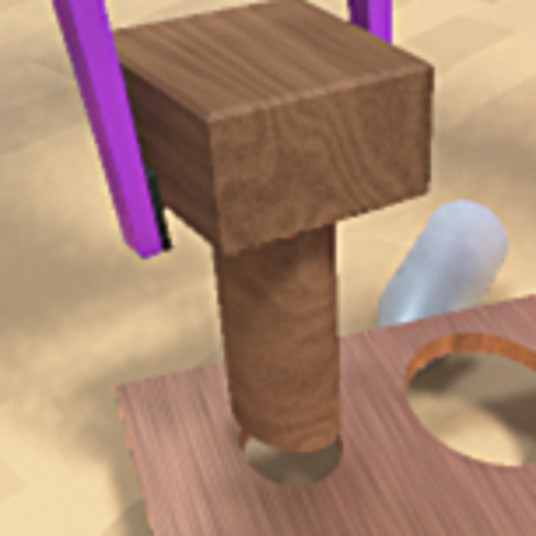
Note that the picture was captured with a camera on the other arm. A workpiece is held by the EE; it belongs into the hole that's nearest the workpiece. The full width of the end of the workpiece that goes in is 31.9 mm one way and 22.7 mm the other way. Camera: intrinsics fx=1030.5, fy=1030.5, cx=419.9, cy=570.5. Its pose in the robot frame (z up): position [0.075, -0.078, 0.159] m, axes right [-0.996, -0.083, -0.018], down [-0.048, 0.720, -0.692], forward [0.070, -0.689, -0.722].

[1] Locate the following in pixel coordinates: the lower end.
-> (285, 412)

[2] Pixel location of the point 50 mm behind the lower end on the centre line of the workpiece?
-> (269, 205)

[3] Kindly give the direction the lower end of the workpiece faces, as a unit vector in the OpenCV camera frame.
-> [-0.03, 0.71, 0.71]

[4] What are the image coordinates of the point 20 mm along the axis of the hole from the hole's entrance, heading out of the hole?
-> (281, 370)

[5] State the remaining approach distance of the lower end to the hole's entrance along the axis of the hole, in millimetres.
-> 6 mm

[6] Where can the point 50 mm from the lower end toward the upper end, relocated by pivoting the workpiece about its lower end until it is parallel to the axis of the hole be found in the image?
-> (256, 208)

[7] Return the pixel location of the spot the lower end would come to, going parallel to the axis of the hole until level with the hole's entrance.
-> (288, 432)

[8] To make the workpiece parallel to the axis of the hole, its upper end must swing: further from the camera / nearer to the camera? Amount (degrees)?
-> nearer, 0.8°

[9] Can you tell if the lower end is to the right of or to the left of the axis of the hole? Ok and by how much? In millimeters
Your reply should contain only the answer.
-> 0 mm

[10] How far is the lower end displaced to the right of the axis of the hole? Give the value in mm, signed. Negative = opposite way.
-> 0

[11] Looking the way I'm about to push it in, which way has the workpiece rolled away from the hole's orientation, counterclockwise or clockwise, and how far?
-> Counterclockwise, 16.9°.

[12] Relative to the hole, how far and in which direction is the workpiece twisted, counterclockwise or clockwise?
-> It's twisted 16.9° counterclockwise.

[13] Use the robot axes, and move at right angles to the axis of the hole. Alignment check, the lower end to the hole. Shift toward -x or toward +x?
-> -x

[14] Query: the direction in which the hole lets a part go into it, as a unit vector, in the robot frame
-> [0.00, 0.00, -1.00]

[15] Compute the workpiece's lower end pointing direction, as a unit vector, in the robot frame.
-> [0.05, 0.03, -1.00]

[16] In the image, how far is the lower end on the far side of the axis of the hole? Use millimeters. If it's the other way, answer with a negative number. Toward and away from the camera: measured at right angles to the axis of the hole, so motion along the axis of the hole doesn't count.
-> +4

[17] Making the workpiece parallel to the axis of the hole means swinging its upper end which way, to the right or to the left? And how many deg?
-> left, 3.0°

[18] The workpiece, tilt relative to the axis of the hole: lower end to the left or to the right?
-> left
